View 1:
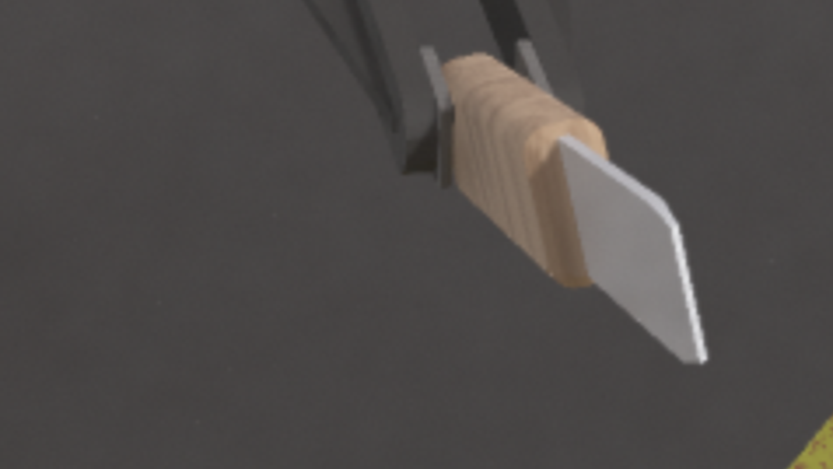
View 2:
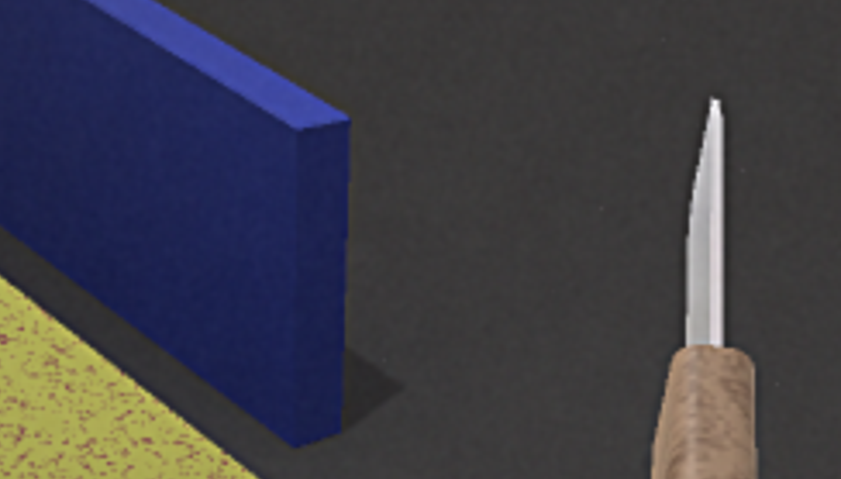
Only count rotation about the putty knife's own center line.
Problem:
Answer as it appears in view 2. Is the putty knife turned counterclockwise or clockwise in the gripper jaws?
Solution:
Clockwise
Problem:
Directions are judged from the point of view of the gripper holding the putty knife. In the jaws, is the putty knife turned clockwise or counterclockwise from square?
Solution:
Clockwise
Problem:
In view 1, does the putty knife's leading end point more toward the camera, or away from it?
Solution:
Toward
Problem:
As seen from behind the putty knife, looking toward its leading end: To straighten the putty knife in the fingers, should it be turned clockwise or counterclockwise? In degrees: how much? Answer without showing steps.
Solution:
Counterclockwise, 10 deg
